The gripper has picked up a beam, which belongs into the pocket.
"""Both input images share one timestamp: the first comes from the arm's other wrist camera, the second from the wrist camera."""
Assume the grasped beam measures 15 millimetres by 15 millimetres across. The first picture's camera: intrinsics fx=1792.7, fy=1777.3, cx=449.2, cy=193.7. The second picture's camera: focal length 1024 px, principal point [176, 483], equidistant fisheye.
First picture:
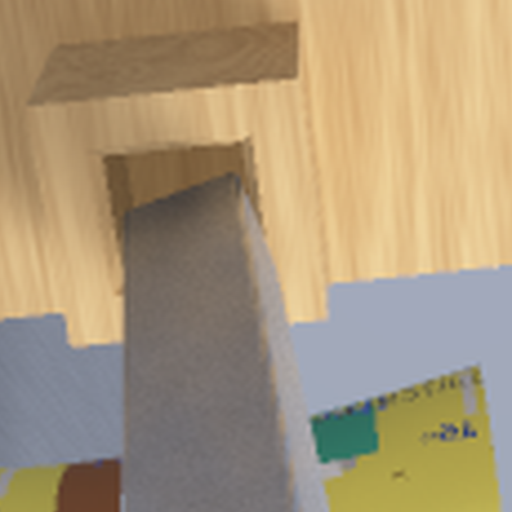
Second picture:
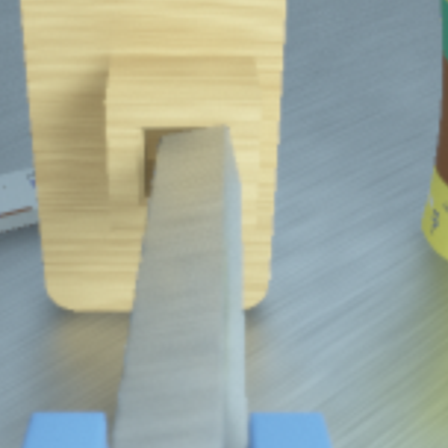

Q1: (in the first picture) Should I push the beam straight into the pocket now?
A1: Not yet. Swing the beam's back end 5 deg to the left and 4 deg away from the viewer, pivoting on its leading end. Turn it 13 deg clockwise, as seen from its back end. Shift the beam 3.0 mm to the left and 2.9 mm toward the viewer. Then push it straight in.
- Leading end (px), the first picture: [200, 244]
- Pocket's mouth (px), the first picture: [180, 216]
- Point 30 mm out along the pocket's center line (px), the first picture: [161, 323]
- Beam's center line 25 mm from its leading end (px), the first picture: [209, 322]
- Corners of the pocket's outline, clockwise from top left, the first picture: [100, 160], [240, 145], [258, 271], [122, 285]
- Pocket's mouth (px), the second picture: [183, 167]
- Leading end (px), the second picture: [200, 161]
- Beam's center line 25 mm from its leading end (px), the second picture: [197, 210]
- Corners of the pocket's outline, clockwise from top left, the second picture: [143, 132], [223, 133], [221, 201], [144, 200]
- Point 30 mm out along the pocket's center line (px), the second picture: [184, 242]
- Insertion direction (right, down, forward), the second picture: [0.00, -0.72, 0.69]
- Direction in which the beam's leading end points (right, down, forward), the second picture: [0.04, -0.65, 0.76]
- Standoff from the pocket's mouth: 1.1 mm
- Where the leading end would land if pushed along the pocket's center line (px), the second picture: [200, 159]
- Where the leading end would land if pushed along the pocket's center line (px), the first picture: [201, 241]
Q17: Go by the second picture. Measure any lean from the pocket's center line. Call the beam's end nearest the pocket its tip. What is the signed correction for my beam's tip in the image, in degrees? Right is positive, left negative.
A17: -2°
